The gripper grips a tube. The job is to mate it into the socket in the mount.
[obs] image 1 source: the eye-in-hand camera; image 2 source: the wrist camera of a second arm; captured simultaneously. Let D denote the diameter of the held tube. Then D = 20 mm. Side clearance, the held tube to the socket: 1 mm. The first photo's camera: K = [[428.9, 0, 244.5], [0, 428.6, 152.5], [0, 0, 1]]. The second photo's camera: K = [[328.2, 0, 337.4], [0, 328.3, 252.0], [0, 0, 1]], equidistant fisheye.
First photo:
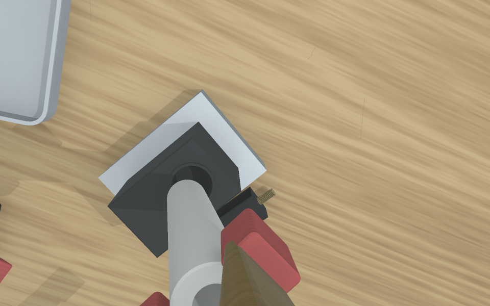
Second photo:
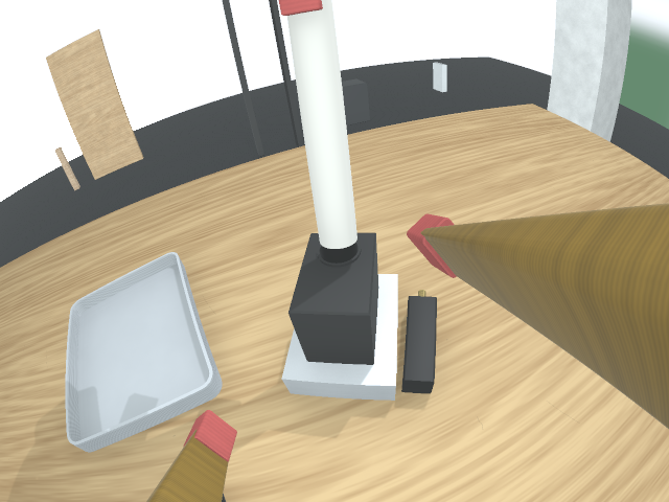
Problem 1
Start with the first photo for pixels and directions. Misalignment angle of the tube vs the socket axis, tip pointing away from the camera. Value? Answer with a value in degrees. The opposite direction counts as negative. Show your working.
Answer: Tip at (186, 199)
50 mm back along its center line: (193, 223)
If it were straight, that would be at (176, 240)
The difference has a component of 19.5 px closer to the camera
At about 2.37 px/mm, that's 19.5 / 2.37 = 8.2 mm
Its tail end leans asin(8.2 / 50) = 9° that way, so its tip points farther from the camera
Answer: 9
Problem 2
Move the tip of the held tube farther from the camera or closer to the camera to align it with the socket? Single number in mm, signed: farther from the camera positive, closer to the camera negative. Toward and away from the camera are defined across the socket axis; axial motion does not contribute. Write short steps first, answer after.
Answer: The first photo: tip at (186, 199), socket at (192, 185)
The second photo: tip at (338, 239), socket at (338, 249)
Let g be the gap along the axis, d the offset away from the first photo's camera, and s the offset to the right in the first photo
s ≈ -0.9 mm
In the first photo it looks 7.2 mm out along the axis: 0.31 g + 0.95 d + 0.01 s = 7.2
In the second photo it looks 5.4 mm out along the axis: 0.75 g - 0.61 d + 0.26 s = 5.4
Solving: g = 10.8 mm, d = 4.1 mm
Answer: -4.1
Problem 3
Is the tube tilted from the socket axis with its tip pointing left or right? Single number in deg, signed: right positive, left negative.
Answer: -6
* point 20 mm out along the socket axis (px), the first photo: (189, 197)
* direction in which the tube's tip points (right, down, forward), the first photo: [-0.18, -0.09, 0.98]
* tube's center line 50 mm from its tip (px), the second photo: (326, 145)
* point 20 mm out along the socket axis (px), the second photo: (334, 220)
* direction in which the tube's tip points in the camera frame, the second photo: [0.11, 0.85, 0.51]
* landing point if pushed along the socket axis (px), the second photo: (340, 254)
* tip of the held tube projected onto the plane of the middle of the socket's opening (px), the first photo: (188, 192)
